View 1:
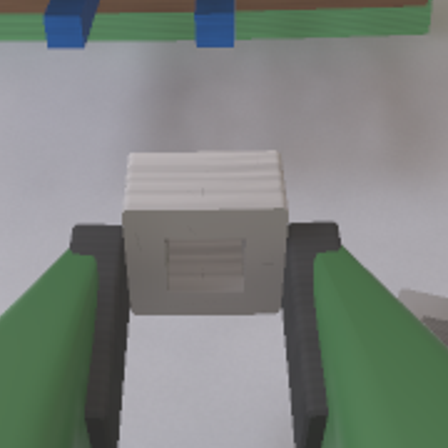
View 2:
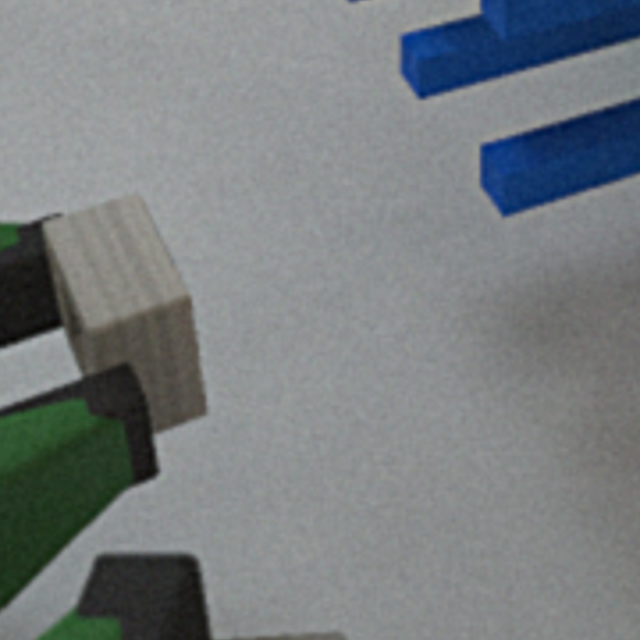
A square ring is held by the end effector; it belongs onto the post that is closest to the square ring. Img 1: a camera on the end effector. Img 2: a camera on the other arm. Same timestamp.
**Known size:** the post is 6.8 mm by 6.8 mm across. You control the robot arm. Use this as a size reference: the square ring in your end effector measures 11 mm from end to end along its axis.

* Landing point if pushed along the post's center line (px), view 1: (214, 48)
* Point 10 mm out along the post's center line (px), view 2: (418, 204)
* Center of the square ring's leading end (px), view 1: (205, 206)
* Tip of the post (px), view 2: (492, 181)
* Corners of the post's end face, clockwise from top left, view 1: (194, 14), (233, 13), (234, 47), (196, 48)
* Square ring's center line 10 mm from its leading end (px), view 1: (205, 259)
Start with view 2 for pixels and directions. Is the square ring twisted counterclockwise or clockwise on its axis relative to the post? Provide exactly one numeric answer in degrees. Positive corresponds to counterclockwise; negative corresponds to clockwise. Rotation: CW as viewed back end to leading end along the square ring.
-2
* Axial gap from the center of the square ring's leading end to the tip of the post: 41.2 mm
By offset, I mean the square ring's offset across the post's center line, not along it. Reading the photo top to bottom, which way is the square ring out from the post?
Toward the bottom
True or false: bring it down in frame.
False
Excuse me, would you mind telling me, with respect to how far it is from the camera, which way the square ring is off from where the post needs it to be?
Too far from the camera
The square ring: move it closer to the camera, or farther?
Closer
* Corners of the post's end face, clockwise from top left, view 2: (480, 144), (503, 176), (503, 218), (480, 186)
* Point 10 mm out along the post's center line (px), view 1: (212, 62)
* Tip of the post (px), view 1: (214, 31)
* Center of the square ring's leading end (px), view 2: (173, 302)
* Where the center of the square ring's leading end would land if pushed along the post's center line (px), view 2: (491, 201)
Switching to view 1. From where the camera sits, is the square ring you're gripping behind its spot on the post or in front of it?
Behind
